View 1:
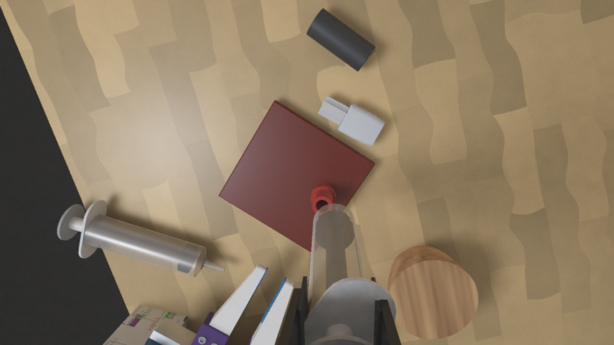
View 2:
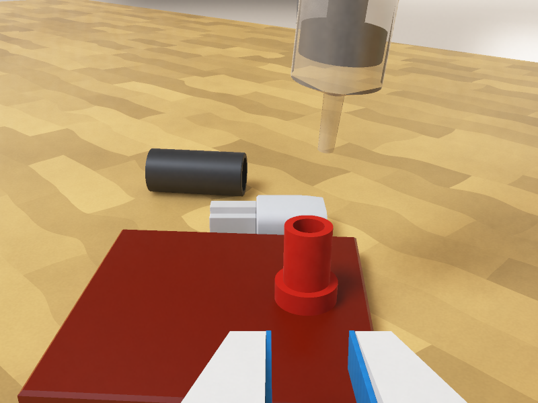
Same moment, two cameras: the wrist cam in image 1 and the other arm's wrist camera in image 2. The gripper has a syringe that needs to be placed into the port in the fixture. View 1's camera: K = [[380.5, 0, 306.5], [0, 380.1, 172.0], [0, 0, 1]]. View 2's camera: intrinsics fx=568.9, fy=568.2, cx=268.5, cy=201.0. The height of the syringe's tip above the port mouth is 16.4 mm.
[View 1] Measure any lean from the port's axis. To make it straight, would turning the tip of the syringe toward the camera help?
No
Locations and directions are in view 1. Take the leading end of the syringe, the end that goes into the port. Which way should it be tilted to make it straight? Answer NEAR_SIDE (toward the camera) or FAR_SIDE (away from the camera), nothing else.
FAR_SIDE
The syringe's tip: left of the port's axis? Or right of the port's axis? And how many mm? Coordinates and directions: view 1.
right, 6.3 mm
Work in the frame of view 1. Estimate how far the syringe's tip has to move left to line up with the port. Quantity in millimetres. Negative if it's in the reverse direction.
6.3
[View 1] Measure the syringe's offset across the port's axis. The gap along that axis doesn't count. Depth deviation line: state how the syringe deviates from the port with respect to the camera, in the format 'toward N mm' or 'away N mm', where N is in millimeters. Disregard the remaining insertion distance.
toward 4.6 mm
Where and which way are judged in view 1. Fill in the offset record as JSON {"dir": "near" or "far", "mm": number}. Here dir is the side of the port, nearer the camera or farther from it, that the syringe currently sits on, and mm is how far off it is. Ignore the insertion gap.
{"dir": "near", "mm": 4.6}
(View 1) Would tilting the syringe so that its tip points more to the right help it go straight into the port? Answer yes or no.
yes
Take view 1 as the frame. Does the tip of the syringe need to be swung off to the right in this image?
Yes.
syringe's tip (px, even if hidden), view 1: [333, 208]
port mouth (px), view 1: [322, 206]
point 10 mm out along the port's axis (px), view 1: [321, 211]
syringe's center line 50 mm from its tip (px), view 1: [335, 259]
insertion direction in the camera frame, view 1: [0.08, -0.22, 0.97]
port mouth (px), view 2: [308, 225]
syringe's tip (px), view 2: [325, 150]
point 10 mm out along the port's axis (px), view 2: [310, 186]
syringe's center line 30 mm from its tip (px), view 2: [345, 18]
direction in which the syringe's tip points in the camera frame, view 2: [-0.09, 0.87, 0.48]
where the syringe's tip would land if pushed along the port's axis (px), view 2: [322, 213]
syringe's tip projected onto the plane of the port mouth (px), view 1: [333, 199]
